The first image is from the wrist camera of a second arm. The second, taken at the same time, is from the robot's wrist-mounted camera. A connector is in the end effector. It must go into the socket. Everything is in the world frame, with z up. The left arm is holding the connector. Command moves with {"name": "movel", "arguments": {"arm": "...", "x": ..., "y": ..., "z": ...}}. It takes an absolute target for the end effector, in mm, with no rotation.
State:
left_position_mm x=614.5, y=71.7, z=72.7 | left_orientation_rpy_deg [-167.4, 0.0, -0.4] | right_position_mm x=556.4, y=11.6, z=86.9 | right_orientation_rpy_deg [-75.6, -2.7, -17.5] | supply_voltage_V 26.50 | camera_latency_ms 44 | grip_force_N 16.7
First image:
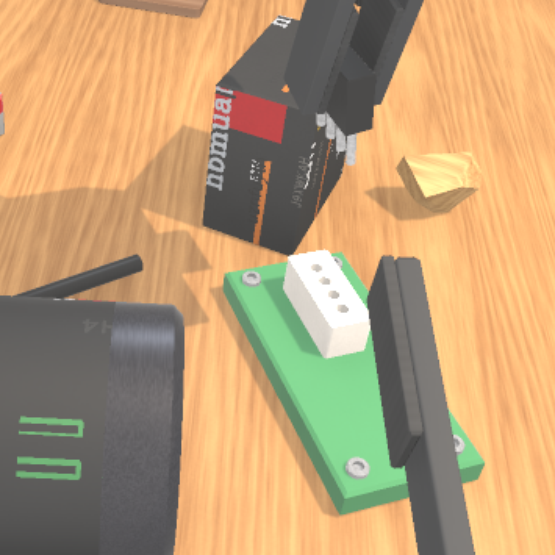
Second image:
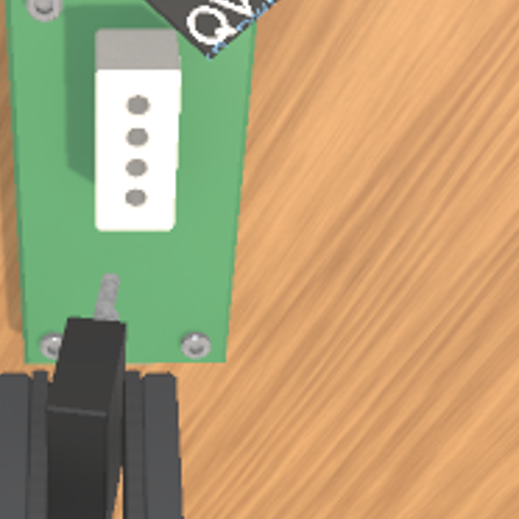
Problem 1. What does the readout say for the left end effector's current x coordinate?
614.5 mm
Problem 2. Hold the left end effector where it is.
{"name": "movel", "arguments": {"arm": "left", "x": 614.5, "y": 71.7, "z": 72.7}}
